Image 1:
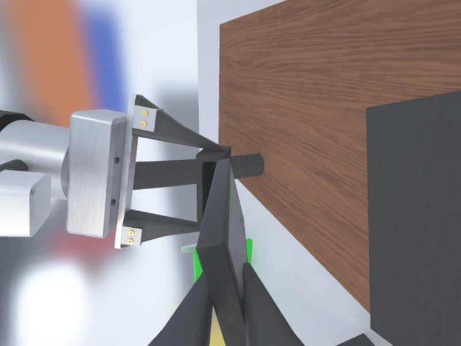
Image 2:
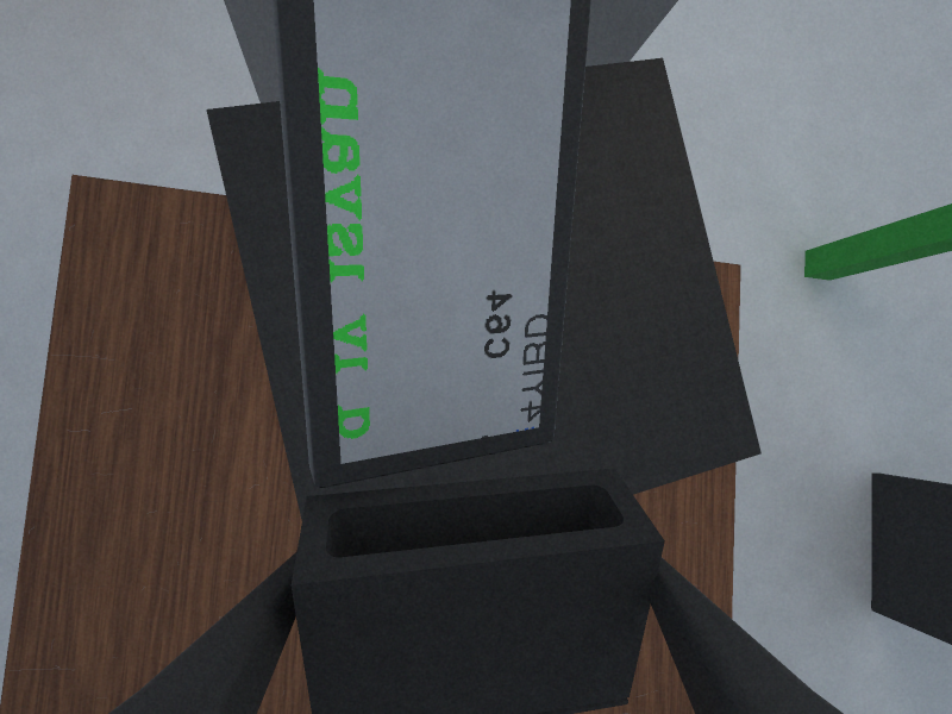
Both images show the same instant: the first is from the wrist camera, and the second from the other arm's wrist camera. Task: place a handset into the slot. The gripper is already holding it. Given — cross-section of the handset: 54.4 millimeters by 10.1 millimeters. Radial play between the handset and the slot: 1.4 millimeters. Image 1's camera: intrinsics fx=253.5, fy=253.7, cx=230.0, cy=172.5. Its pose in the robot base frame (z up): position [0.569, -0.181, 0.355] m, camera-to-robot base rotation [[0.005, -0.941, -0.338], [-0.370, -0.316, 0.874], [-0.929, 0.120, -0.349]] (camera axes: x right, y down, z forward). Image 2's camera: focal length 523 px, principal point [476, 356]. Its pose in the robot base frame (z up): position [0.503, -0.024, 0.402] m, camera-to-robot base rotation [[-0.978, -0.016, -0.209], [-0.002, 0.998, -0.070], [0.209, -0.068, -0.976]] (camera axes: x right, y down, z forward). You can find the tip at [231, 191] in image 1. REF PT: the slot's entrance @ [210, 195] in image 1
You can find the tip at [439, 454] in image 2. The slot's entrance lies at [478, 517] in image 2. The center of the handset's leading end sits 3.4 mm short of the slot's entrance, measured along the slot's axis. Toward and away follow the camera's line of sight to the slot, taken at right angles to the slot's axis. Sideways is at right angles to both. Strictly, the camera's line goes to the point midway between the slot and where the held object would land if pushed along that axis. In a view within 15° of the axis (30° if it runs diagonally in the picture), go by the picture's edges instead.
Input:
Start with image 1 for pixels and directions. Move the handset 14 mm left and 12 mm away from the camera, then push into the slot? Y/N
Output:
No. Tilt the handset's back end 6° left, pivoting on its tip. Twist it 14° clockwise, as seen from its back end. Then make that move, and push it straight in.
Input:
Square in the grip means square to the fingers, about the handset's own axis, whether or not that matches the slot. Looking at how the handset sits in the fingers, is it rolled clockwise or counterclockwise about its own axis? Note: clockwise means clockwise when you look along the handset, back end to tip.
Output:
Counterclockwise
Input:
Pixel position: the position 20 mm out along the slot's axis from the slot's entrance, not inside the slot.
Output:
[205, 205]
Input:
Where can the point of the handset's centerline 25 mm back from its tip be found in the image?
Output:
[230, 204]
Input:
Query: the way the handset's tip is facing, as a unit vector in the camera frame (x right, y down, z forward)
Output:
[0.01, -0.29, 0.96]
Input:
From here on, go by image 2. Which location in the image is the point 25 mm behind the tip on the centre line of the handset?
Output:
[440, 346]
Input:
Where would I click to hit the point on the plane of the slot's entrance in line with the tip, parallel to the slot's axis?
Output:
[439, 467]
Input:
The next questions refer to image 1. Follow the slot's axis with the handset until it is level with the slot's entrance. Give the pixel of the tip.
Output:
[231, 190]
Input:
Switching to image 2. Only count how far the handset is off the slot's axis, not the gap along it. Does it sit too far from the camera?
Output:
Yes.
